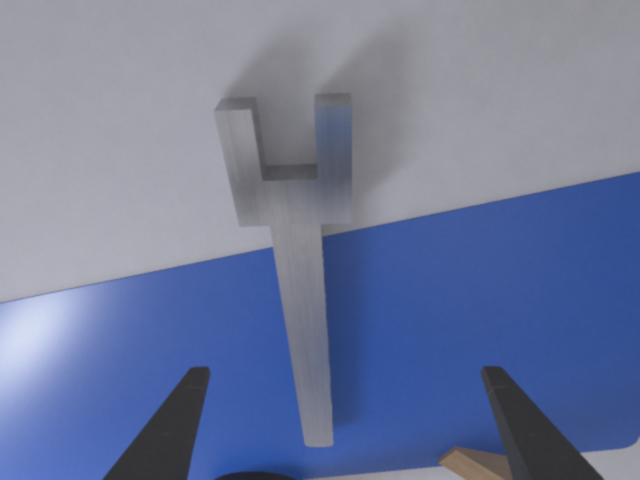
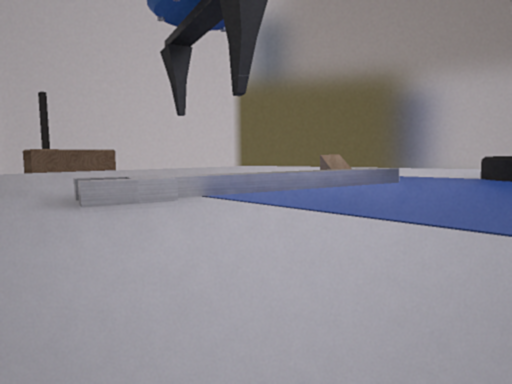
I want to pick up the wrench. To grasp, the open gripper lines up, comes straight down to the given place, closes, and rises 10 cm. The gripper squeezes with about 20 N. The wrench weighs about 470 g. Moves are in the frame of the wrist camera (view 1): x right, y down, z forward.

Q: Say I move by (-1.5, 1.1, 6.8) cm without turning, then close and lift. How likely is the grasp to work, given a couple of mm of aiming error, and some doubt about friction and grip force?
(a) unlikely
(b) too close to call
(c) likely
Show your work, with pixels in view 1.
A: Open fingertips: (218, 346) and (399, 346)
Their height above the table: 0.7 cm
Way in: clear.
The fingers overlap it by 0.4 cm from their tips.
Width at the pads: 1.9 cm
Once gripped, the pads press on it head-on.
Weight: about 470 g
Center of mass: (306, 318), 2.1 cm horizontally from the middle of where it's gripped
The pads can hold that.
Answer: c
